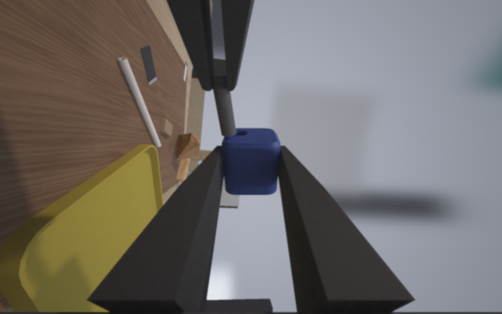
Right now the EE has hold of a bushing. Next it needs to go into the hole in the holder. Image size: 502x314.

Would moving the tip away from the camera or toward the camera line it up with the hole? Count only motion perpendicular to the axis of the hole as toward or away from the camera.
away
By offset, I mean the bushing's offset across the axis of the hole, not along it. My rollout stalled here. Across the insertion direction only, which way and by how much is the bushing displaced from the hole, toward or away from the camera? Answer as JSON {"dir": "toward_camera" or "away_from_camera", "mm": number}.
{"dir": "toward_camera", "mm": 8}
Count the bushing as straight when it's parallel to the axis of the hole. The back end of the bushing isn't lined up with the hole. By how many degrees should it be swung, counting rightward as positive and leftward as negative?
+6°
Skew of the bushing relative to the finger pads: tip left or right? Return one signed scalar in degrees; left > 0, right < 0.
-6
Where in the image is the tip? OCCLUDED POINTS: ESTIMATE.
(228, 133)
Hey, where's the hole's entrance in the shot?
(239, 132)
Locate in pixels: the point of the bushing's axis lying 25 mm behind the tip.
(220, 85)
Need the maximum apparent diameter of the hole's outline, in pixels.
15 px
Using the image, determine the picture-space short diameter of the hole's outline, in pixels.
5 px
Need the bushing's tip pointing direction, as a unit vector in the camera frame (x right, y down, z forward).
[0.10, 0.89, 0.45]
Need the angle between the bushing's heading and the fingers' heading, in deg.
6°
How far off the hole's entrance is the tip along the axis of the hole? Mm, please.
3 mm
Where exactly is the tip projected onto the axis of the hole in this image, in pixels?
(239, 128)
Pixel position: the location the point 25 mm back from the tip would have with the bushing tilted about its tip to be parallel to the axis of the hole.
(226, 85)
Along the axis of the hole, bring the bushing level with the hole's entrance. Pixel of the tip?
(229, 138)
